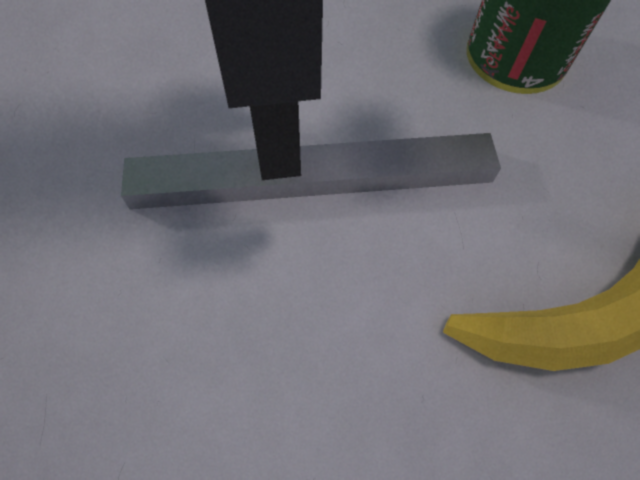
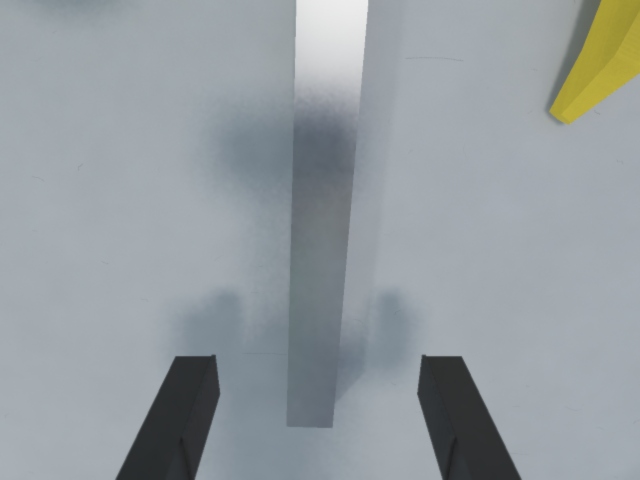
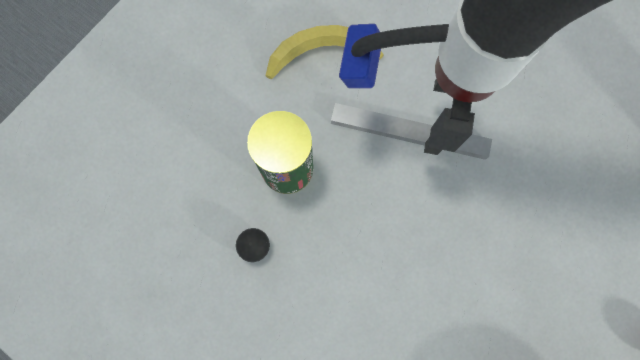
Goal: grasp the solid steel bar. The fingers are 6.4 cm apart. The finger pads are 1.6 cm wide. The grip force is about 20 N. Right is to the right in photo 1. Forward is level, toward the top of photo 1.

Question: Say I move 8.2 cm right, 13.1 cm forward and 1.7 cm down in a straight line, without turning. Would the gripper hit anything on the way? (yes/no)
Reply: no
